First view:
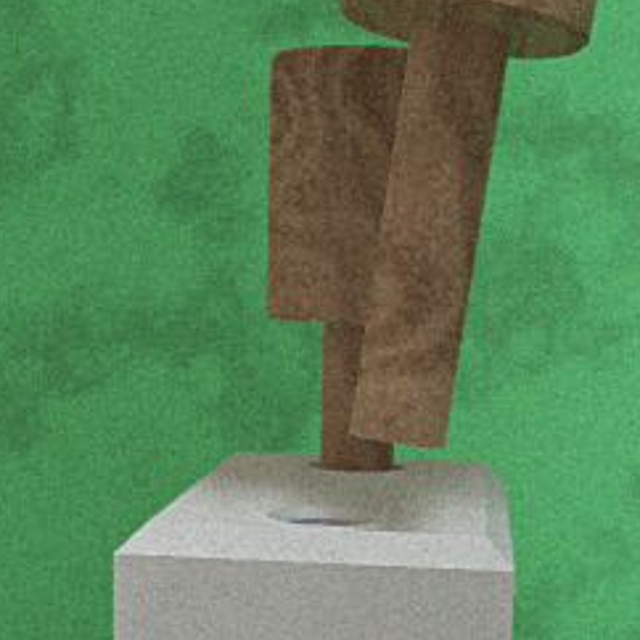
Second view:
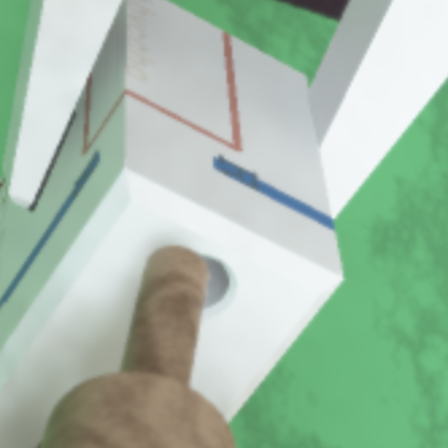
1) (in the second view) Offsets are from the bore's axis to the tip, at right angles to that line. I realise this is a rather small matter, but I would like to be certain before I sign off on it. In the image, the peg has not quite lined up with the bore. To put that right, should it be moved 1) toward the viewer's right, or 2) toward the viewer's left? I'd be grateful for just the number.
1
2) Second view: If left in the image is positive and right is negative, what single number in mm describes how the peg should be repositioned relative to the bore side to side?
-2.3 mm
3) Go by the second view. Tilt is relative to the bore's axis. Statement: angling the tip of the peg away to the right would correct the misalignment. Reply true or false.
false
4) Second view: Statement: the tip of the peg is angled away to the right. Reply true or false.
true
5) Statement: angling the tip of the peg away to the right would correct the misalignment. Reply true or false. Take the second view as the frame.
false
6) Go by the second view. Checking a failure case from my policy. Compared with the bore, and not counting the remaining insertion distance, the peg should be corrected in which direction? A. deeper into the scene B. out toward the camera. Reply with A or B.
A
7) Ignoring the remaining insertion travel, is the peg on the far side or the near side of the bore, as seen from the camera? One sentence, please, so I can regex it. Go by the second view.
It is on the near side.
